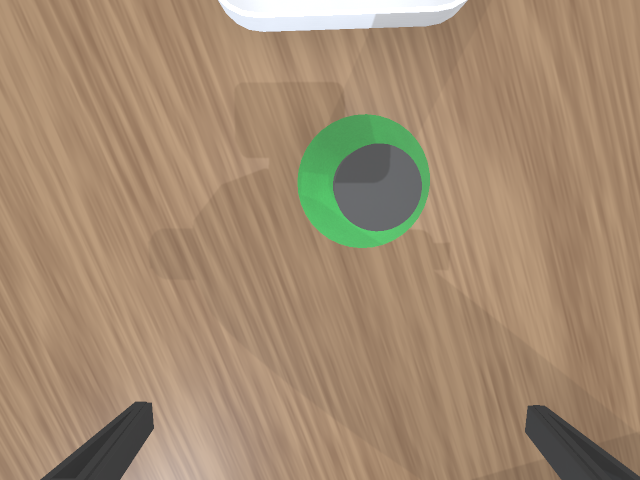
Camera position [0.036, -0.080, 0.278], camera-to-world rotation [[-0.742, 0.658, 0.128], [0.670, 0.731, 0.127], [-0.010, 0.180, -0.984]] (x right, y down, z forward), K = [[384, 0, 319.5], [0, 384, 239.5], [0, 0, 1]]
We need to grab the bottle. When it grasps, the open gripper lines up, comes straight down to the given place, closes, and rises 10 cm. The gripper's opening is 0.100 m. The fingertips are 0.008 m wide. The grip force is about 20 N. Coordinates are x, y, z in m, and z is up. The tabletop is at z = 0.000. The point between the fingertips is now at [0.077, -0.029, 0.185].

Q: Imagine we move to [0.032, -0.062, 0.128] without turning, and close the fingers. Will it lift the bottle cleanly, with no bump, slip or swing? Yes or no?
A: Yes

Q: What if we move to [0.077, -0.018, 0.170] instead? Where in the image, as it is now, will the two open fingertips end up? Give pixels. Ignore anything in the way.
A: [199, 408] and [521, 411]

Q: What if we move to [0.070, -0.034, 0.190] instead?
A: [149, 398] and [546, 401]
